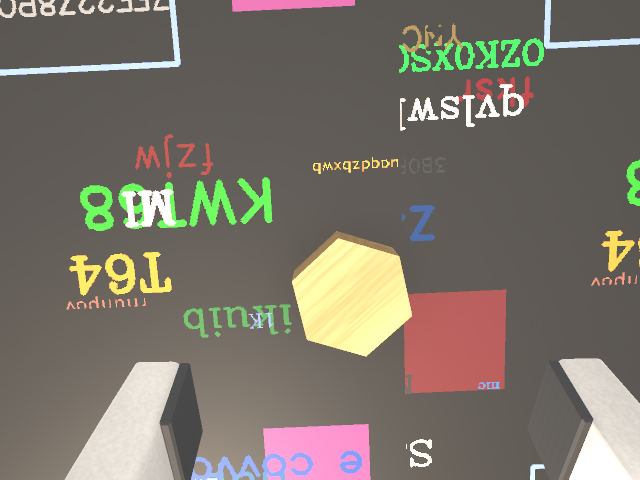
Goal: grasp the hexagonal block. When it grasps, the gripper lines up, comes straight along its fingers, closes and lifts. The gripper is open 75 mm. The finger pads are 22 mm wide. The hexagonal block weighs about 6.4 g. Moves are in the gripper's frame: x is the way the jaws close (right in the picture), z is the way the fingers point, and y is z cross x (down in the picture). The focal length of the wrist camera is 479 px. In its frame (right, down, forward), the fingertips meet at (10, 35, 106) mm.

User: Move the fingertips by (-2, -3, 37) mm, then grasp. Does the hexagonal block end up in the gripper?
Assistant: Yes
